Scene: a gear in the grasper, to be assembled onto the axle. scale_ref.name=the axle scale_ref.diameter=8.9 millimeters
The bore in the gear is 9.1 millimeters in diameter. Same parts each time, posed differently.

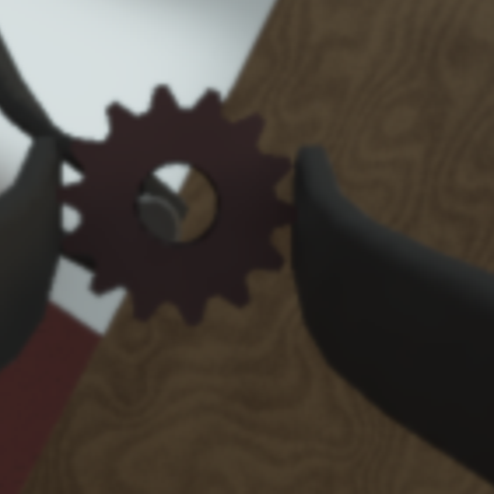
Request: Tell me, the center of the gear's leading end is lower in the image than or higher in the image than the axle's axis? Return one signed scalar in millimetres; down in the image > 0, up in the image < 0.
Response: -2
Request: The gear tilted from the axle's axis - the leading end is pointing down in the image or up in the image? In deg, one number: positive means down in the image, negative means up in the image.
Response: -5
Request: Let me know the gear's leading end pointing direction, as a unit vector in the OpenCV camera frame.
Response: [-0.04, 0.19, 0.98]
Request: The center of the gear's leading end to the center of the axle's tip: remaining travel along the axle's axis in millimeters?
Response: Unclear from nearly end-on: roughly 4 to 21 mm. A look from the side would settle it.

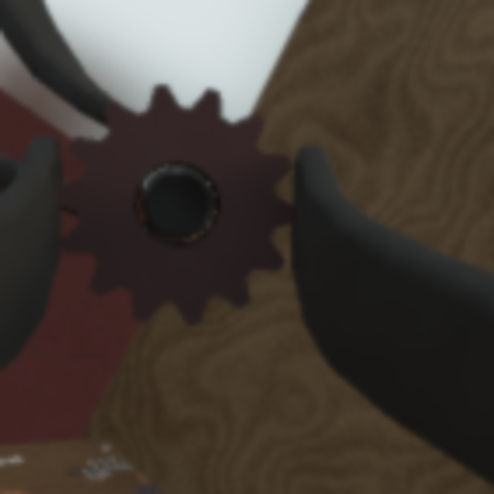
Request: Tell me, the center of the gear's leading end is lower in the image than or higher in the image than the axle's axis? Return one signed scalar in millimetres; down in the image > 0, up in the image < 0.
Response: 0
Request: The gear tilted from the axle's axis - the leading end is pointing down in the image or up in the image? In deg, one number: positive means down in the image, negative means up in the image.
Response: 0
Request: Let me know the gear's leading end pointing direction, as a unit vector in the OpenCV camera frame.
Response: [-0.04, 0.19, 0.98]
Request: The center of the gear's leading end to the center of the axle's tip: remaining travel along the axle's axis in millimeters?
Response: Unclear from nearly end-on: roughly 0 to 8 mm. A look from the side would settle it.

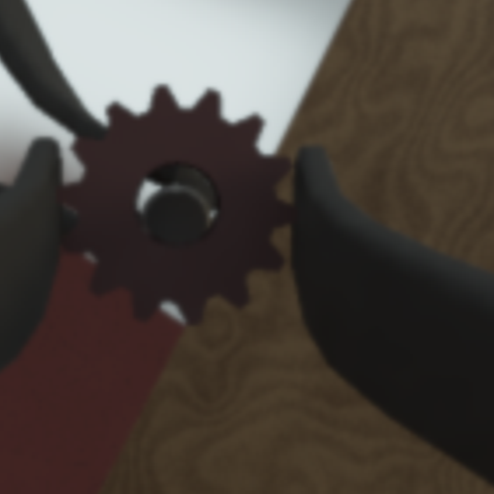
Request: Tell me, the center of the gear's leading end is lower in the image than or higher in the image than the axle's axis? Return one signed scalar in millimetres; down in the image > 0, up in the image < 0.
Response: -2
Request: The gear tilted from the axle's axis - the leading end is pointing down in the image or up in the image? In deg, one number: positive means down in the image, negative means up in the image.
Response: -5
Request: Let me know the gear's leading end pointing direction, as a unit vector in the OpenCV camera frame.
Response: [-0.04, 0.19, 0.98]
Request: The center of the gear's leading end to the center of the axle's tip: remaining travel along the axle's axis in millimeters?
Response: Unclear from nearly end-on: roughly 0 to 11 mm. A look from the side would settle it.

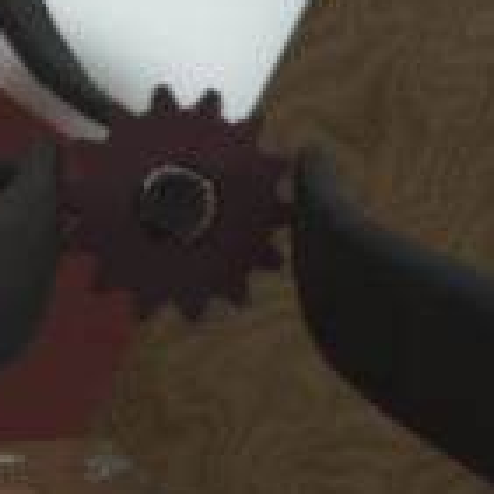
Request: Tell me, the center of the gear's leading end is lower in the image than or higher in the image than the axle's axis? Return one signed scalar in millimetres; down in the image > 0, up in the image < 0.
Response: 0
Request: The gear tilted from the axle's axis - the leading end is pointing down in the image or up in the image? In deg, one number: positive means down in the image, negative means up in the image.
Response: 0
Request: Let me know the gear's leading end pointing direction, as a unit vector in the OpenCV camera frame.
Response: [-0.04, 0.19, 0.98]
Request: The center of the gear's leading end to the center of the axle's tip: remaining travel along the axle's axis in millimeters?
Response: Unclear from nearly end-on: roughly 0 to 11 mm. A look from the side would settle it.

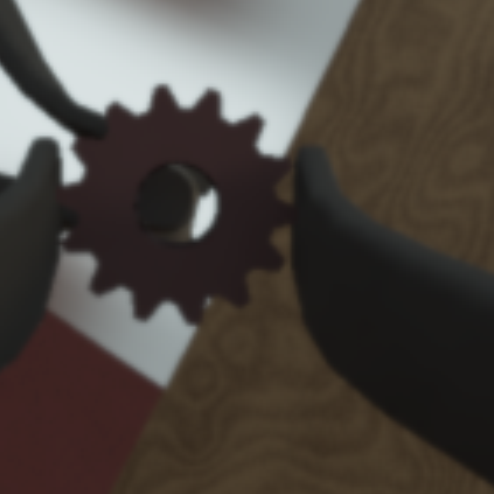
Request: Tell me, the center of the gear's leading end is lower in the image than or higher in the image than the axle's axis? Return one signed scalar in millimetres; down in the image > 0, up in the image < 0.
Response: 1
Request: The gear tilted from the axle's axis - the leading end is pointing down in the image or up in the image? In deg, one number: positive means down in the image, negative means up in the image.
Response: -8
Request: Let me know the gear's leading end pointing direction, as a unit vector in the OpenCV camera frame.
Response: [-0.04, 0.19, 0.98]
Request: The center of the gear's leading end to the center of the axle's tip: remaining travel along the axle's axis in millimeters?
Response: Unclear from nearly end-on: roughly 0 to 11 mm. A look from the side would settle it.

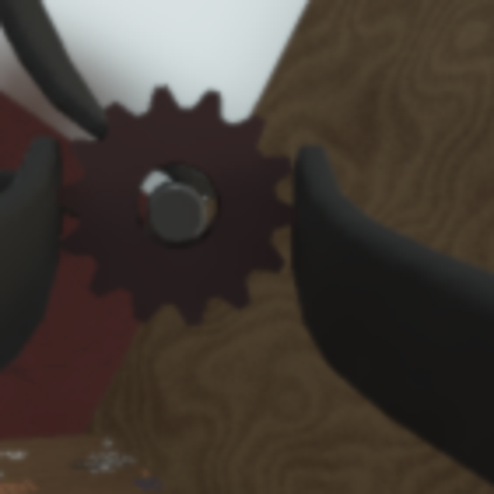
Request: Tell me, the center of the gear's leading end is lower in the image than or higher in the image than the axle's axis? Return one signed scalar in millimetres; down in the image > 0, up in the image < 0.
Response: -2
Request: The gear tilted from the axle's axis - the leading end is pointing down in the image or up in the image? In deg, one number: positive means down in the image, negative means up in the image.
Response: -1
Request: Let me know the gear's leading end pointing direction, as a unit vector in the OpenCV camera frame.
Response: [-0.04, 0.18, 0.98]
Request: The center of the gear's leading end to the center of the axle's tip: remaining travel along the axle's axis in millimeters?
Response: Unclear from nearly end-on: roughly 19 to 39 mm. A look from the side would settle it.

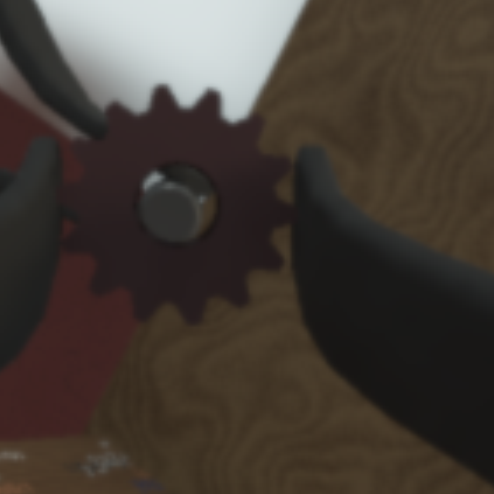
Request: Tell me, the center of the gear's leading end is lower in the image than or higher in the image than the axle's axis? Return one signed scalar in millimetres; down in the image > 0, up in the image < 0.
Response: -2
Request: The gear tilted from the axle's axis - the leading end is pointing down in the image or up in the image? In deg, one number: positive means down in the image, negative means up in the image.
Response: 0
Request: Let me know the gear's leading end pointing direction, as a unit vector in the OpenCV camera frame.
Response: [-0.04, 0.19, 0.98]
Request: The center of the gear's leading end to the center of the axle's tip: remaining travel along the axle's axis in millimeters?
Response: Unclear from nearly end-on: roughly 12 to 30 mm. A look from the side would settle it.

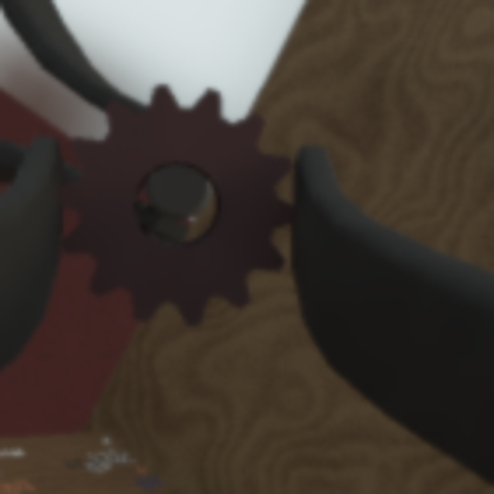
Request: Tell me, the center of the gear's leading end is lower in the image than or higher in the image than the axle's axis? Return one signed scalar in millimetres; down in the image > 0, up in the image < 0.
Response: 2
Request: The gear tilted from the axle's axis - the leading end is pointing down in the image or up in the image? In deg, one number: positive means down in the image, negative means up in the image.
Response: 0
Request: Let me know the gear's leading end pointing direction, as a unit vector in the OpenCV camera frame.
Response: [-0.04, 0.19, 0.98]
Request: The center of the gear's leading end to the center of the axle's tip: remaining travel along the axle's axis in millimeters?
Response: Unclear from nearly end-on: roughly 1 to 19 mm. A look from the side would settle it.
